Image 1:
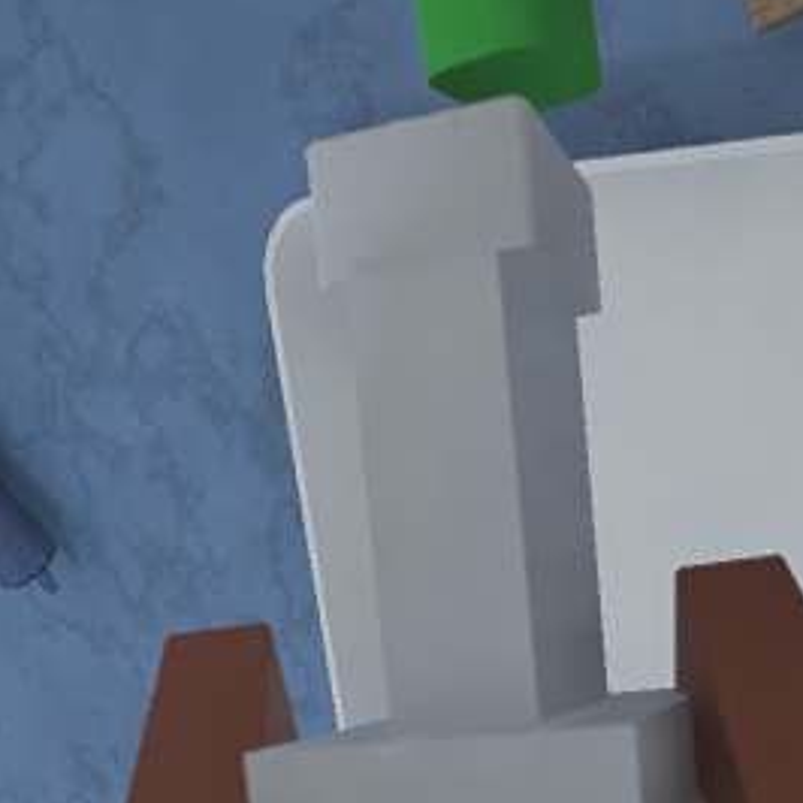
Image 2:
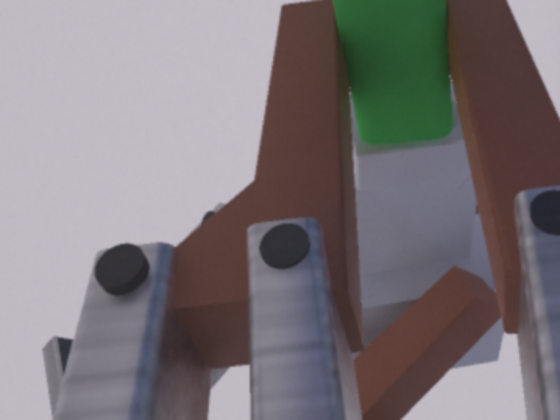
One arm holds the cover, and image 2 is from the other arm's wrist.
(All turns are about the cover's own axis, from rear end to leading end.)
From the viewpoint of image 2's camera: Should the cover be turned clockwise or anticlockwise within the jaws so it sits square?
anticlockwise
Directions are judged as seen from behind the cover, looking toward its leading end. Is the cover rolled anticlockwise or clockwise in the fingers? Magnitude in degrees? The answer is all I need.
16 degrees anticlockwise
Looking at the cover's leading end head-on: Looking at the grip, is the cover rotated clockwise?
yes
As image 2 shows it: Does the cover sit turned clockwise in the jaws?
yes
